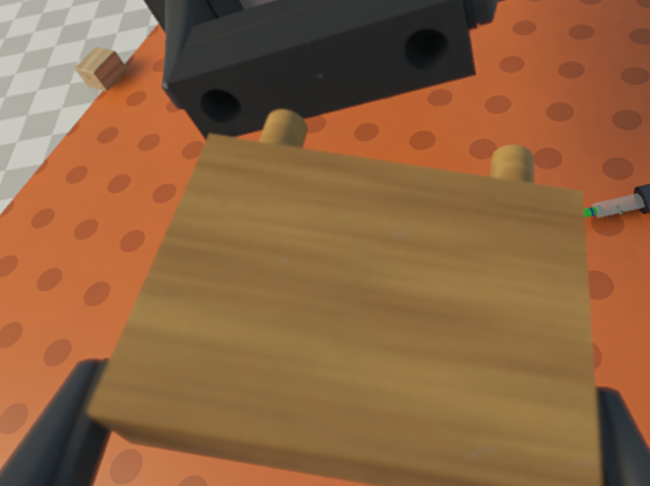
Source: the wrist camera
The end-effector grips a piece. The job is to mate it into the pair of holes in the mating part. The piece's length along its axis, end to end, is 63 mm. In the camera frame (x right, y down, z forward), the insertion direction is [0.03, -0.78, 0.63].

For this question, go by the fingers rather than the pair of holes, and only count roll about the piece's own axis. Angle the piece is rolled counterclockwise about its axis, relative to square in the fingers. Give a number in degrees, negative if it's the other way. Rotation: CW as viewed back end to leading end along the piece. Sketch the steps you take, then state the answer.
Across its leading end, its midline runs from x=269, y=120 to x=532, y=160
Square in the fingers, that would run from x=269, y=119 to x=531, y=160
So it's rolled about 0°
=> 0
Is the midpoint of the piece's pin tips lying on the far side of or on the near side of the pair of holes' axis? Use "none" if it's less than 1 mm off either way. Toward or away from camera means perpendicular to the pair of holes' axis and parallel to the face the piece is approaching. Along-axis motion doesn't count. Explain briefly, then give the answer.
Leading end at x=399, y=140, pair of holes at x=318, y=79
Gap along the axis ≈ 10.7 mm
Pushed straight in, it lands at x=399, y=107
Its miss has a component of 19.0 px to the far side
Scale that way ≈ 4.15 px/mm
Offset = 19.0 / 4.15 = 4.6 mm
=> Far side
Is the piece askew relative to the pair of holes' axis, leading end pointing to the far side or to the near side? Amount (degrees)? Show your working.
Leading end at x=399, y=140
50 mm back along its center line: x=356, y=381
If it were straight, that would be at x=398, y=369
The difference has a component of 19.6 px to the far side
At about 3.16 px/mm, that's 19.6 / 3.16 = 6.2 mm
Its back end leans asin(6.2 / 50) = 7° that way, so its leading end points to the near side
=> Near side, 7°
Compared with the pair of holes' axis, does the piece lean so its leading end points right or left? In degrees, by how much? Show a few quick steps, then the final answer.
Leading end at x=399, y=140
50 mm back along its center line: x=356, y=381
If it were straight, that would be at x=398, y=369
The difference has a component of 38.3 px left
At about 6.89 px/mm, that's 38.3 / 6.89 = 5.6 mm
Its back end leans asin(5.6 / 50) = 6° that way, so its leading end points right
=> Right, 6°
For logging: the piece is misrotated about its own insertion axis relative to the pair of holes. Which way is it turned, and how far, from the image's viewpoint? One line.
clockwise 22 degrees
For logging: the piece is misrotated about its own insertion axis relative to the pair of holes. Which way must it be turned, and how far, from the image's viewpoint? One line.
counterclockwise 22 degrees
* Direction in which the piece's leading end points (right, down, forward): [0.15, -0.84, 0.53]
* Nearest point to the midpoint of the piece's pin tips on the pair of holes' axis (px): x=312, y=112
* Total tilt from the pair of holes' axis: 10°
